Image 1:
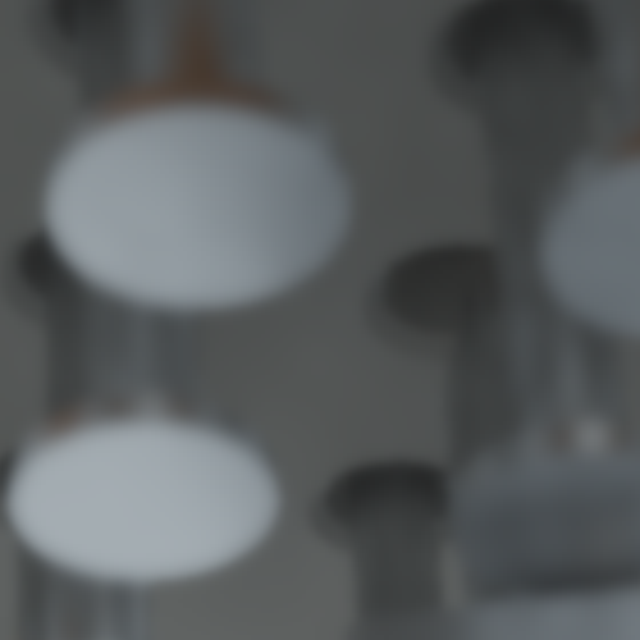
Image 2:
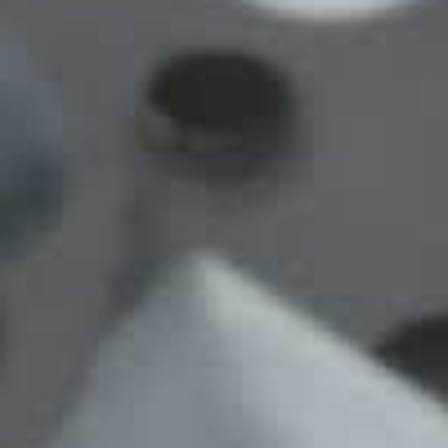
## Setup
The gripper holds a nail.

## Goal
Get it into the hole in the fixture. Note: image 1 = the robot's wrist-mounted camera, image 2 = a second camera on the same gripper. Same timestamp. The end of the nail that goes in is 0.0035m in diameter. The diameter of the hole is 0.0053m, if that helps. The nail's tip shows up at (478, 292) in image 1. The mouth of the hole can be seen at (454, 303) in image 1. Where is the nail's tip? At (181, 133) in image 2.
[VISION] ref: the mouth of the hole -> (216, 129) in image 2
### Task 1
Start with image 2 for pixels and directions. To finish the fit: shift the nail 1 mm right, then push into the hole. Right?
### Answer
Not yet. Swing the nail's back end 5 degrees right and 4 degrees toward the camera, pivoting on its tip. Then make that move, and push it straight in.
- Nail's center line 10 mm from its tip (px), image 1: (503, 501)
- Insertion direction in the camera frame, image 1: [-0.08, -0.85, 0.52]
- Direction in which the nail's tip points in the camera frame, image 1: [-0.09, -0.79, 0.60]
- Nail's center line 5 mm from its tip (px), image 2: (170, 224)
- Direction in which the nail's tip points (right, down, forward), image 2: [0.08, -0.65, 0.75]
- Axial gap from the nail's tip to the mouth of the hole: 0 mm
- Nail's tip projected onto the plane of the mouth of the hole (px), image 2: (181, 130)
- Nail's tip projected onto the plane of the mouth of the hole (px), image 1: (477, 288)
